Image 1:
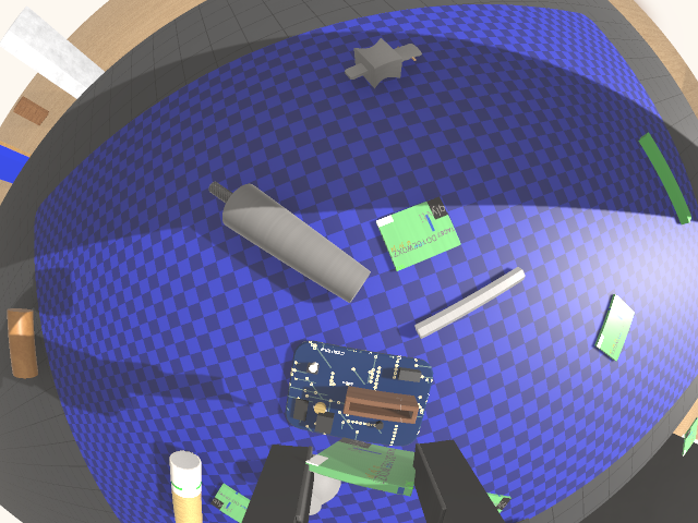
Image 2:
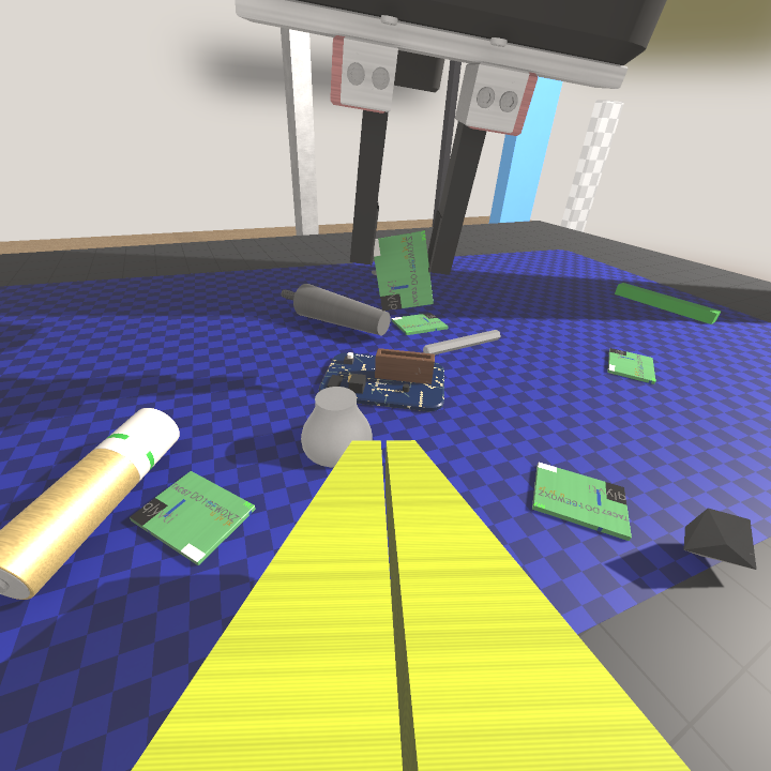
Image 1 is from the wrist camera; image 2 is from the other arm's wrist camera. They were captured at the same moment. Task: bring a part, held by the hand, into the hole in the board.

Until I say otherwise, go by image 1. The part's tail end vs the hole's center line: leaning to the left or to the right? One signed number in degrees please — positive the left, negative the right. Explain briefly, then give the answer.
Leading end at (379,448)
30 mm back along its center line: (358,478)
If it were straight, that would be at (381,510)
The difference has a component of 21.3 px to the left
At about 4.55 px/mm, that's 21.3 / 4.55 = 4.7 mm
Its tail end leans asin(4.7 / 30) = 9° that way, so its leading end points to the right
So: 9
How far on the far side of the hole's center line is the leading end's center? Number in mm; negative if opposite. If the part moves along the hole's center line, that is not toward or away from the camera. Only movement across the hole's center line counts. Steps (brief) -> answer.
Image 1: leading end at (379,448), hole at (381,411)
Image 2: leading end at (407,307), hole at (405,354)
Let g be the gap along the axis, d the offset away from image 1's camera, and s the offset to the right in image 1
s ≈ -1.4 mm
In image 1 it looks 12.3 mm out along the axis: 0.41 g + 0.91 d + 0.01 s = 12.3
In image 2 it looks 21.9 mm out along the axis: 0.88 g - 0.47 d + 0.1 s = 21.9
Solving: g = 26.0 mm, d = 1.8 mm
So: 1.8
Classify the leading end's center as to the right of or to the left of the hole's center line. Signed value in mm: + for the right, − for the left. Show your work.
Leading end at (379,448), hole at (381,411)
Gap along the axis ≈ 26.1 mm
Pushed straight in, it lands at (377,415)
Its miss has a component of 3.4 px to the left
Scale that way ≈ 2.52 px/mm
Offset = 3.4 / 2.52 = 1.3 mm
So: -1.3
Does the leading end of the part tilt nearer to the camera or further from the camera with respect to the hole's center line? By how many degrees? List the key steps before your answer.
Leading end at (379,448)
30 mm back along its center line: (358,478)
If it were straight, that would be at (381,510)
The difference has a component of 28.9 px nearer to the camera
At about 3.09 px/mm, that's 28.9 / 3.09 = 9.4 mm
Its tail end leans asin(9.4 / 30) = 18° that way, so its leading end points further from the camera
So: Further, 18°
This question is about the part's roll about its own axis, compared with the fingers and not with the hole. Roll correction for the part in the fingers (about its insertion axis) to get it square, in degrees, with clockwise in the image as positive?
-12°
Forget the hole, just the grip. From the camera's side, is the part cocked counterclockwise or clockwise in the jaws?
clockwise
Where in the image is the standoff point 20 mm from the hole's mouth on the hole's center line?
(382,434)
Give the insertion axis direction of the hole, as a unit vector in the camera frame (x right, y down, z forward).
[0.09, 0.09, 0.99]
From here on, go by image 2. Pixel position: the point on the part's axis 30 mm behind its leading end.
(398,239)
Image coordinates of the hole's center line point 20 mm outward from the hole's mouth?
(408,317)
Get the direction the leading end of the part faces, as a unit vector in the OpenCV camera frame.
[0.15, 0.95, 0.28]
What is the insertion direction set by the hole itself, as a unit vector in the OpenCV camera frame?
[-0.05, 0.83, 0.55]
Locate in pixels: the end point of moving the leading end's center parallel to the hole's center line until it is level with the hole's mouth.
(403,356)
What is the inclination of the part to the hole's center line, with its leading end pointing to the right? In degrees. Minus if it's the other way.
13
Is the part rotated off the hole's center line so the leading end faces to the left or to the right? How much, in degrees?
Right, 13°
